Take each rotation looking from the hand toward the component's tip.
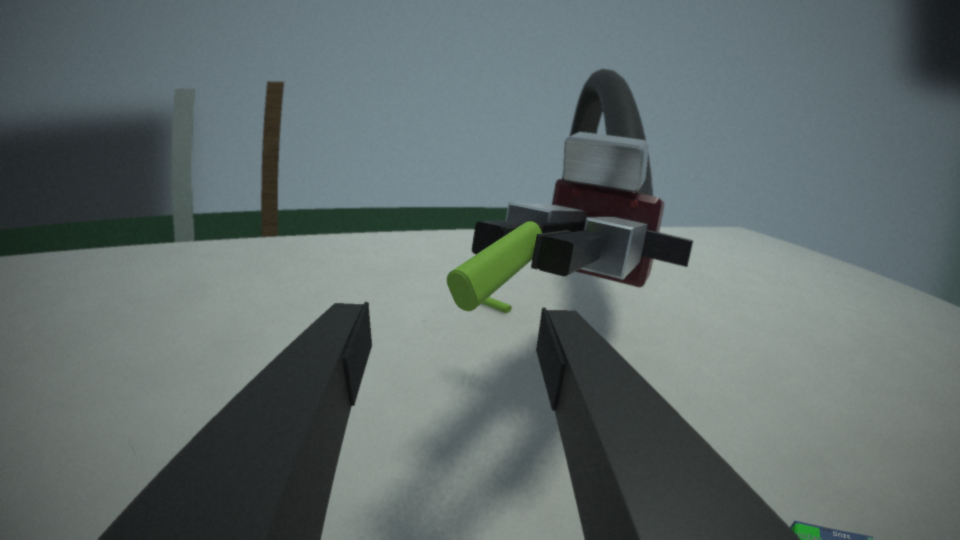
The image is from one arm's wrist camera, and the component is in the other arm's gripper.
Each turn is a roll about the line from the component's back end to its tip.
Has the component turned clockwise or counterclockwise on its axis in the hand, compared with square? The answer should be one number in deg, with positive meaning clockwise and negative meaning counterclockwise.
28
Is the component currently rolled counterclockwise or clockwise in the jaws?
clockwise
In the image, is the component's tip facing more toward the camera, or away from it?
toward
